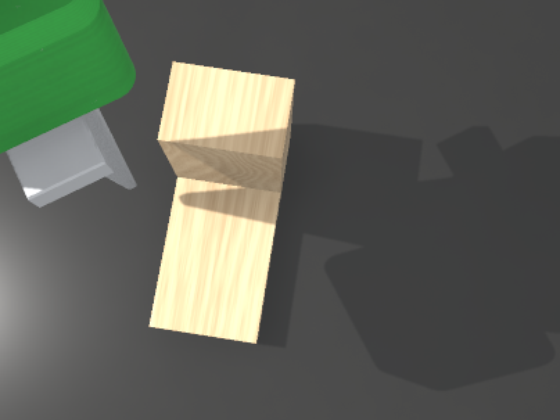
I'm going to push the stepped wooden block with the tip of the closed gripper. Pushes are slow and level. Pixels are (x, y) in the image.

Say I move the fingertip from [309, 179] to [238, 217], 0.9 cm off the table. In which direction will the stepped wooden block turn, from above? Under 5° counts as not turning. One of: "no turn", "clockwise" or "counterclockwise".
clockwise
